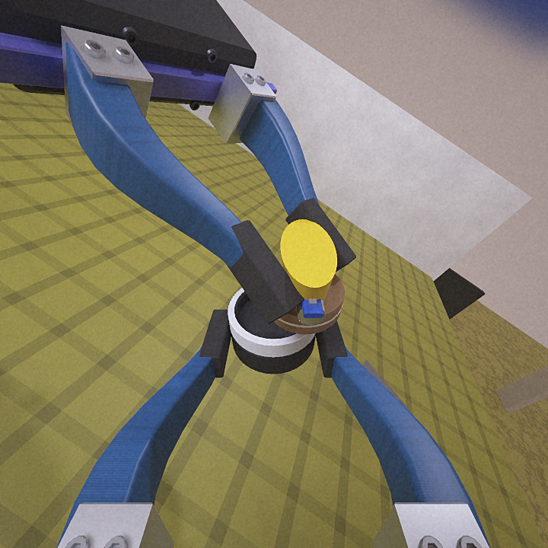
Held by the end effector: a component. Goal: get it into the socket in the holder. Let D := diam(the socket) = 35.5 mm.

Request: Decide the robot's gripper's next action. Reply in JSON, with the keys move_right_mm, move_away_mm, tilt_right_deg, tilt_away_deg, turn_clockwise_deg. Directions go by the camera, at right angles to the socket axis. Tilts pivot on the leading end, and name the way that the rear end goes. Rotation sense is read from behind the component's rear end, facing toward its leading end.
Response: {"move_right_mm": -12.9, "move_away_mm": 8.7, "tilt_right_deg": 0, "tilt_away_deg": 0, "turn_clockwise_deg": 0}
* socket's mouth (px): (273, 307)
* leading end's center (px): (302, 305)
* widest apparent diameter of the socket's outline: 74 px
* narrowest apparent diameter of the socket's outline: 54 px
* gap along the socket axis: 10.9 mm
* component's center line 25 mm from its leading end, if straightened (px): (307, 257)
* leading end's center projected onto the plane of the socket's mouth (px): (300, 322)
